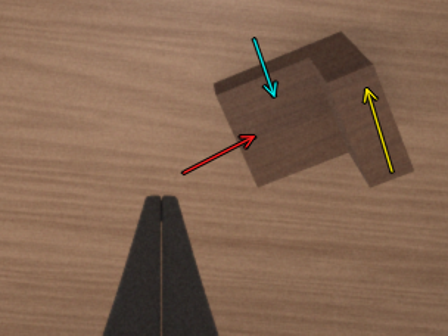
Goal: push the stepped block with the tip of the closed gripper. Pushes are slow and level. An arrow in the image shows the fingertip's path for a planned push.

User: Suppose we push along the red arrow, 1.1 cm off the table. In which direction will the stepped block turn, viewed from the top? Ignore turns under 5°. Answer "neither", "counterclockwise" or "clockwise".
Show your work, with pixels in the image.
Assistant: The push goes from [183, 172] to [253, 136].
In the image, it goes mostly right.
The center of mass is at [321, 110]. Projected to the push's height, it's at [317, 105].
The push's line passes through the center of mass.
Pushing right, through the center of mass, slides it with almost no turn.
Answer: neither
